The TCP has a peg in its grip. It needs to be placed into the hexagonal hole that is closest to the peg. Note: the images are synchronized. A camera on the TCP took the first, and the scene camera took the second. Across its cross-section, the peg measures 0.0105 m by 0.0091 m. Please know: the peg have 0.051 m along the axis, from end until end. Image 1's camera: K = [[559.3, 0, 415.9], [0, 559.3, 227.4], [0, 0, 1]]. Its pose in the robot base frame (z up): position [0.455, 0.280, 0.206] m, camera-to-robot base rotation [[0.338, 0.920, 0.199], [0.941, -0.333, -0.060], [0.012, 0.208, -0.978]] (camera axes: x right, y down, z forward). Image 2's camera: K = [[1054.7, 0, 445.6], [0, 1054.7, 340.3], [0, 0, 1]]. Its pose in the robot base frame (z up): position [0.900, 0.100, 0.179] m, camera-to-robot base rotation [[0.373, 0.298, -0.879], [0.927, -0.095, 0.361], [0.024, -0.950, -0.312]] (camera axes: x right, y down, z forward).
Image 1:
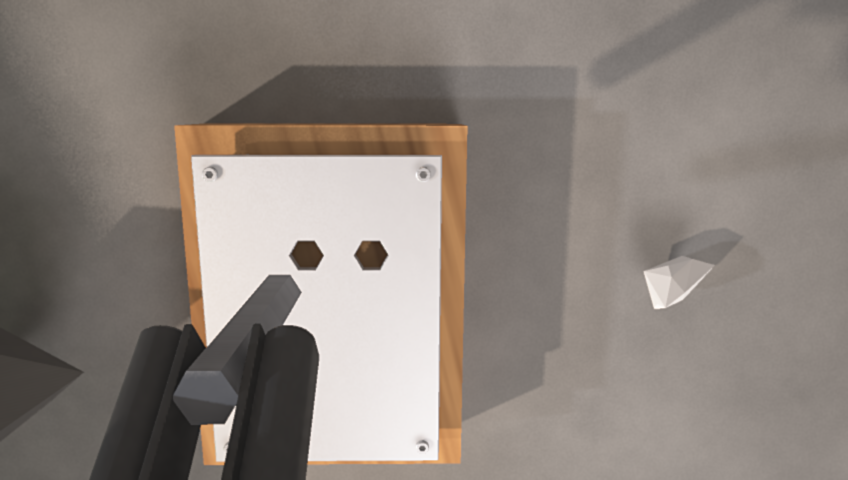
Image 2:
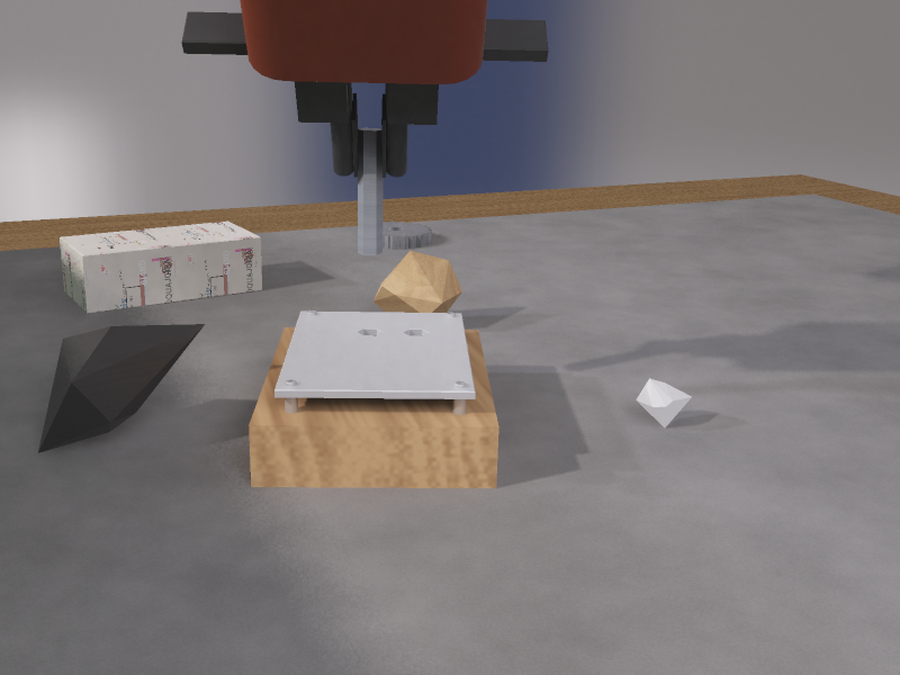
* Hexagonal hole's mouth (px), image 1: (306, 255)
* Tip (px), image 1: (280, 292)
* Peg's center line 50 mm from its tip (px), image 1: (209, 393)
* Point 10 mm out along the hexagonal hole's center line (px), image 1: (300, 264)
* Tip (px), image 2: (370, 252)
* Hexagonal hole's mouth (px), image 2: (370, 332)
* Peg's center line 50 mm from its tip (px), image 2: (370, 133)
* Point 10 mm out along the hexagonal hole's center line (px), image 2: (370, 309)
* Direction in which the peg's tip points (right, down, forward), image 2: [-0.02, 0.95, 0.31]
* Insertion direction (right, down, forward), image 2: [-0.02, 0.95, 0.31]
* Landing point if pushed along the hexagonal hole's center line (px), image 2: (370, 332)
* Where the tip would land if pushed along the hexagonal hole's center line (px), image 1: (306, 255)

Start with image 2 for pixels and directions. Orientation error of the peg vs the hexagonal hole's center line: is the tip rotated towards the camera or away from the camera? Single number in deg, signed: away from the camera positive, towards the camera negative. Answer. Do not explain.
0
